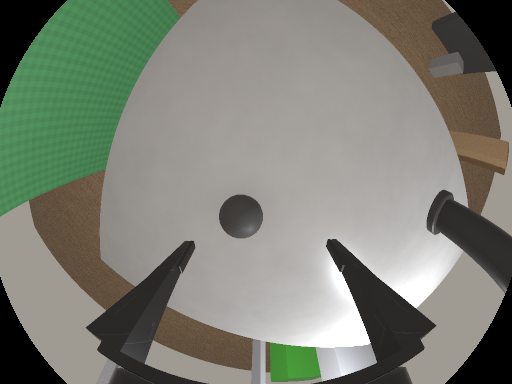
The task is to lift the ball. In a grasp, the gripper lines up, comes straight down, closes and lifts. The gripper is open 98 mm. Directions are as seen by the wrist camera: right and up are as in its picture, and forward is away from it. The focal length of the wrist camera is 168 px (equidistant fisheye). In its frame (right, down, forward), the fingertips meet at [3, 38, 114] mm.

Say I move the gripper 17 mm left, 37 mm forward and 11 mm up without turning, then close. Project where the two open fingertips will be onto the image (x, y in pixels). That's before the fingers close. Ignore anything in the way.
[191, 221] and [294, 221]

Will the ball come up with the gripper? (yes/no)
no
